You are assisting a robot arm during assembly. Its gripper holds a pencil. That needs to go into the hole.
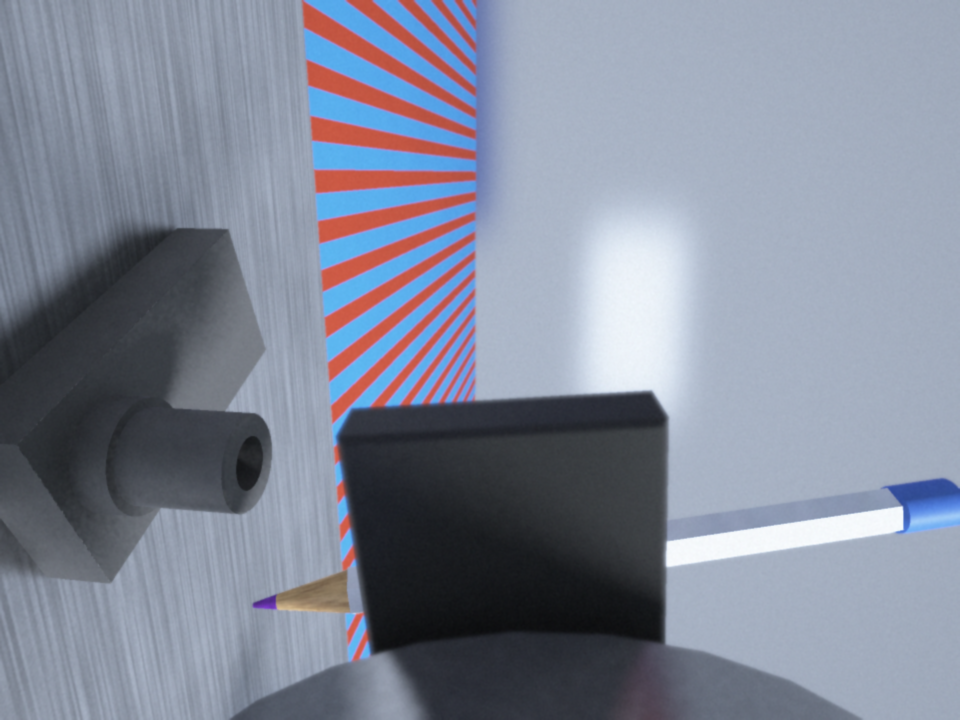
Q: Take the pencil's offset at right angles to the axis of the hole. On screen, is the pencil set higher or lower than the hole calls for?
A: lower
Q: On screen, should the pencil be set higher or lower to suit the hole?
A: higher
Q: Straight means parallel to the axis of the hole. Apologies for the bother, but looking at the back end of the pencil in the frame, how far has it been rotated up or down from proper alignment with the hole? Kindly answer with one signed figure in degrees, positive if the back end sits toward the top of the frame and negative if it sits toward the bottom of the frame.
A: +13°
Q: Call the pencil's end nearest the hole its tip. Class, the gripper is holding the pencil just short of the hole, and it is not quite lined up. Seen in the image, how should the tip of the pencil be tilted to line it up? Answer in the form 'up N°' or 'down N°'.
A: up 13°
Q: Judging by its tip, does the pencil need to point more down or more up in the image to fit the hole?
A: up
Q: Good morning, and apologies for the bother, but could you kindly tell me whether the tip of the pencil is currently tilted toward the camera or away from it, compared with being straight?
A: Toward
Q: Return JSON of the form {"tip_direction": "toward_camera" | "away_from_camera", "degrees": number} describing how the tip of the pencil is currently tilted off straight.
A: {"tip_direction": "toward_camera", "degrees": 9}
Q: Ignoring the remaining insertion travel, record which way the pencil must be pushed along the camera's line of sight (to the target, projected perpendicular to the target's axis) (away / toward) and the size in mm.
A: Away, 7 mm
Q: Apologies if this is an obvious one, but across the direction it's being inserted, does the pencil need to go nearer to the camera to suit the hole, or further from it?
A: further
